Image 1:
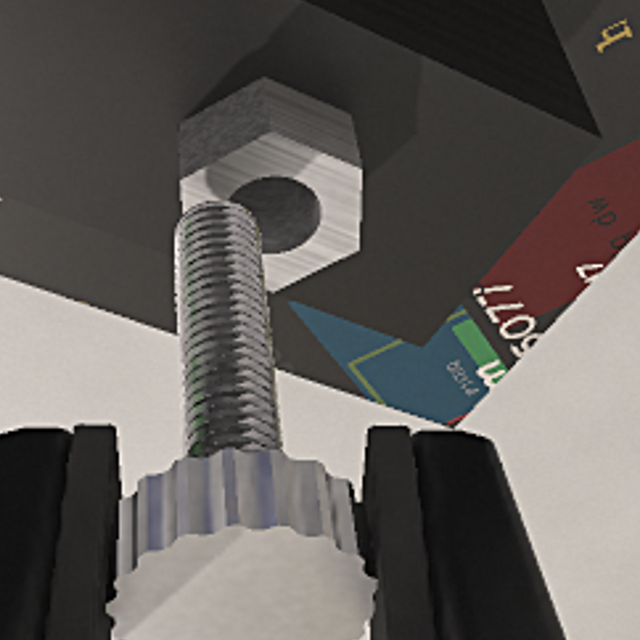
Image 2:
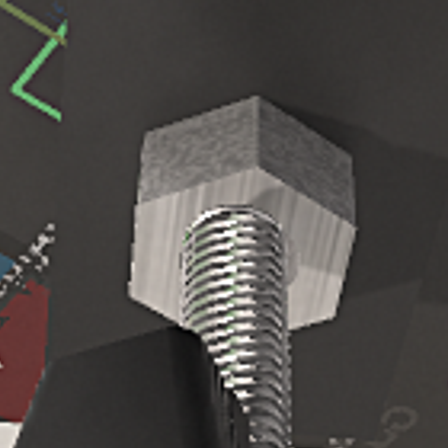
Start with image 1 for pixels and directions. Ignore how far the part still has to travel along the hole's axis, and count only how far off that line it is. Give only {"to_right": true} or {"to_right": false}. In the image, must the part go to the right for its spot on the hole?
{"to_right": true}
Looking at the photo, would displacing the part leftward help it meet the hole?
No
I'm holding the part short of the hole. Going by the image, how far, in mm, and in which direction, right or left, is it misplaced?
4 mm, left
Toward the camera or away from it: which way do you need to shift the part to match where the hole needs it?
Away
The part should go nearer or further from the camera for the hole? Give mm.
Further, 2 mm.
